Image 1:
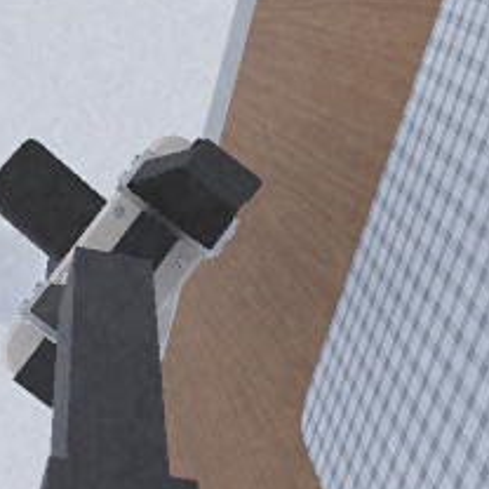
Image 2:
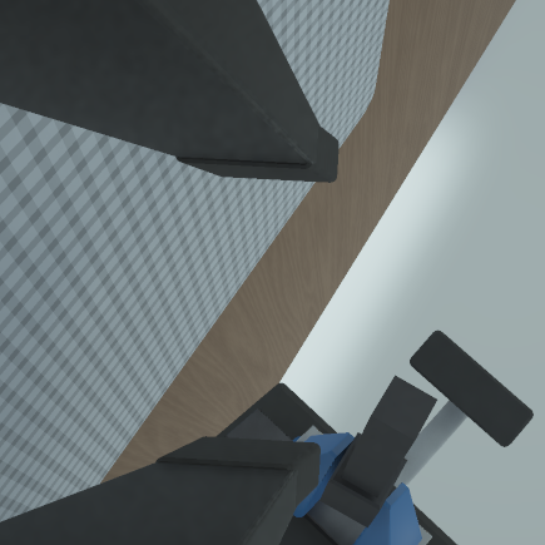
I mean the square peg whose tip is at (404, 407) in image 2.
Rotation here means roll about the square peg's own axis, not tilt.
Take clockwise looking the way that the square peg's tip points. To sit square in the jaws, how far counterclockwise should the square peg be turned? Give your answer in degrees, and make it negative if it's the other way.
14
